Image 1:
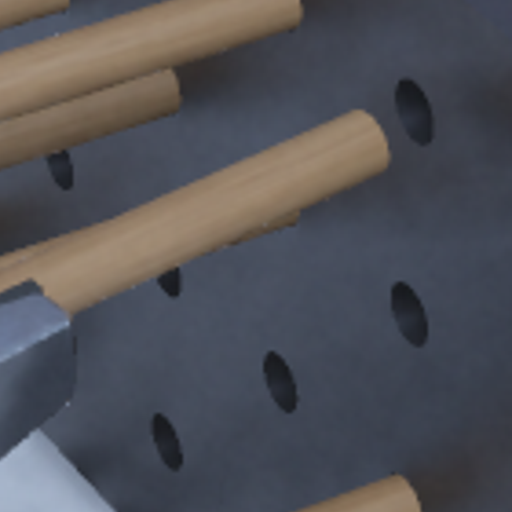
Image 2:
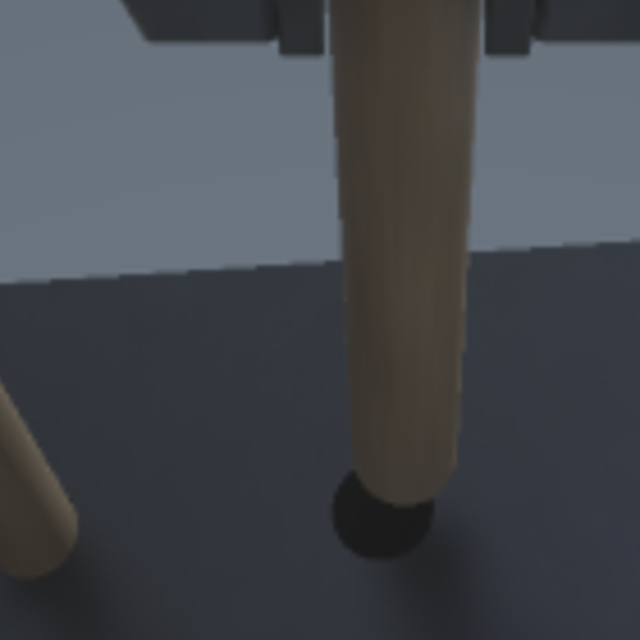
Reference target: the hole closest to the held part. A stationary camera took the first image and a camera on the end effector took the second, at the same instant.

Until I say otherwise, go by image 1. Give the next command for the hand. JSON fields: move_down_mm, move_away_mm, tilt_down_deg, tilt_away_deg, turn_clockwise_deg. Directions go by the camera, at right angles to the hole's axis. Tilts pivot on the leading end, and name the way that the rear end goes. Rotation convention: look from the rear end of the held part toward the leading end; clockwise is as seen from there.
{"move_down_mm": -1.1, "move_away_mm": 1.6, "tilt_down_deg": -5, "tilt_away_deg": 4, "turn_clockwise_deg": 0}
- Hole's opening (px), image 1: [414, 111]
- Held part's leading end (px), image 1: [367, 141]
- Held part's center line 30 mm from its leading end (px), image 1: [78, 272]
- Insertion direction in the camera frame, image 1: [0.88, -0.27, 0.39]
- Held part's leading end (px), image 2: [404, 453]
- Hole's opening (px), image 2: [382, 509]
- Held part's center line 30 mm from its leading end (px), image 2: [404, 79]
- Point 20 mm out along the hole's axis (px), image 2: [332, 308]
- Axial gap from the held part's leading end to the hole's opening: 6.0 mm
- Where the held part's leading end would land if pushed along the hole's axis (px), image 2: [415, 505]
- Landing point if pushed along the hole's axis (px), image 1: [427, 121]
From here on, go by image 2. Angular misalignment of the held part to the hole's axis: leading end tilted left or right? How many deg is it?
Left, 6°
